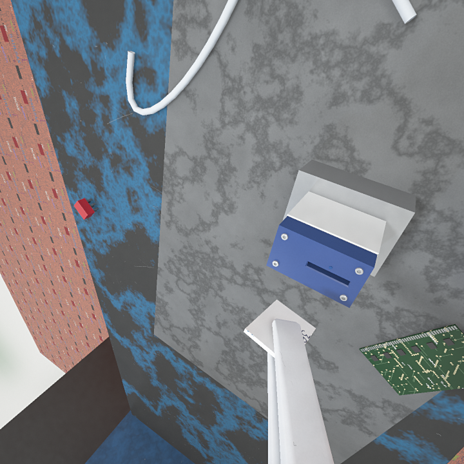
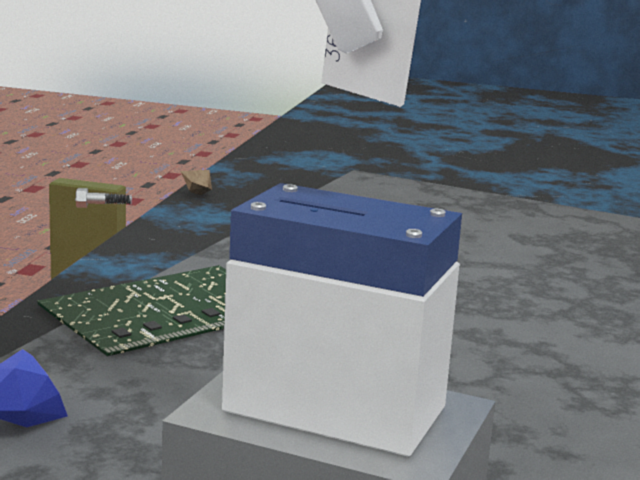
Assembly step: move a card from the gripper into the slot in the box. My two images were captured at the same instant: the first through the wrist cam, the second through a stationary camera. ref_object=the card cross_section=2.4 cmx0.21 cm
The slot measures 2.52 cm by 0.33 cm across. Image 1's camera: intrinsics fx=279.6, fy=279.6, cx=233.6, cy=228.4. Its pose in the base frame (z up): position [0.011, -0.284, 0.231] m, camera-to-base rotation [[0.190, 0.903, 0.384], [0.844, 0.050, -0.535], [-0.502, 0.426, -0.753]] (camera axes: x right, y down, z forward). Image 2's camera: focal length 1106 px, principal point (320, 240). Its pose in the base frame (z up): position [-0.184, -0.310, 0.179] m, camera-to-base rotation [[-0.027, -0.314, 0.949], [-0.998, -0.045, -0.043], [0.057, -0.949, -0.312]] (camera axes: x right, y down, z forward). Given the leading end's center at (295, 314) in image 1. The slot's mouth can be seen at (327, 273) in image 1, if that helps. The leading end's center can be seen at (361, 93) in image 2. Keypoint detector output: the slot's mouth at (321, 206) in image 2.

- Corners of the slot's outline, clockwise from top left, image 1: (307, 262), (350, 282), (347, 286), (306, 266)
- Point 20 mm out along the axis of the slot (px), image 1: (317, 294)
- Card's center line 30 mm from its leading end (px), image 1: (267, 345)
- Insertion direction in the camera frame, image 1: [0.50, -0.43, 0.75]
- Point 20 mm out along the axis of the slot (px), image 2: (325, 135)
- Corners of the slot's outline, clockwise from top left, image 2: (276, 200), (281, 197), (366, 212), (361, 215)
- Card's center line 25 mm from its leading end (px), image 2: (374, 5)
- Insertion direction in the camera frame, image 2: [-0.06, 0.95, 0.31]
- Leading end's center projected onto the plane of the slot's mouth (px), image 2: (354, 200)
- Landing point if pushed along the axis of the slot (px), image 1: (311, 281)
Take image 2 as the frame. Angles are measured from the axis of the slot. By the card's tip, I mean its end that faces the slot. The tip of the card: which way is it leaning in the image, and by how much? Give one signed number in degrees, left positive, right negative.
4°
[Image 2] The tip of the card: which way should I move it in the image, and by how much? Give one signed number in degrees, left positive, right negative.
-4°
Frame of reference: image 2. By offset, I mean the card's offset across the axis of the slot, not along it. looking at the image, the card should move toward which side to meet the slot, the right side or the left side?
the left side
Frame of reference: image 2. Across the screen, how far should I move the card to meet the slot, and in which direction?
9.2 mm to the left
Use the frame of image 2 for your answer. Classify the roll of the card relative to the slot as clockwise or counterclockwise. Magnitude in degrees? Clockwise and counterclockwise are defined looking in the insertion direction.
Clockwise, 3°
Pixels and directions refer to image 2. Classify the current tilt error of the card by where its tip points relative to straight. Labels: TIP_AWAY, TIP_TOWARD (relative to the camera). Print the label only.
TIP_AWAY
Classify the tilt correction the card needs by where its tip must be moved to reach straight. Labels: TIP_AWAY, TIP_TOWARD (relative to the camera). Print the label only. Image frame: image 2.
TIP_TOWARD
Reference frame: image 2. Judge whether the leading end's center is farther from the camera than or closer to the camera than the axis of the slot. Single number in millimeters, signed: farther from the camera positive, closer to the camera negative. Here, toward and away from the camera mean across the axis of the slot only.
7.8
